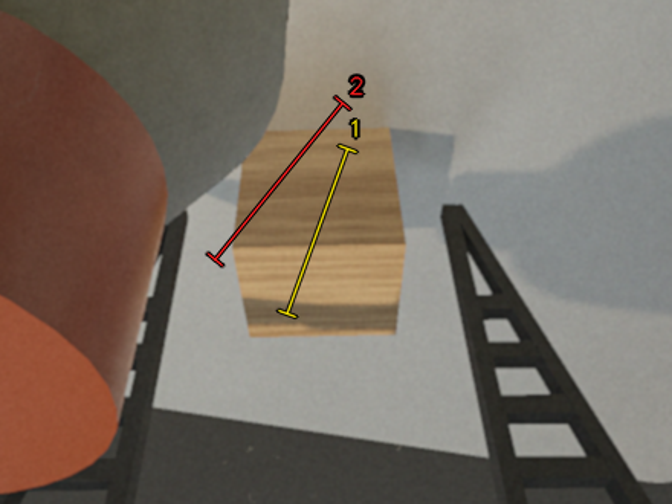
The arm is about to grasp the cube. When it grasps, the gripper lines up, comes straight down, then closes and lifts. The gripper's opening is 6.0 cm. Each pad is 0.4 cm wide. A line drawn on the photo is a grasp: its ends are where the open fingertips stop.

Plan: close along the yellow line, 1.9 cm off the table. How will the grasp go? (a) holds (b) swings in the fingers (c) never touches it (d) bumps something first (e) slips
a
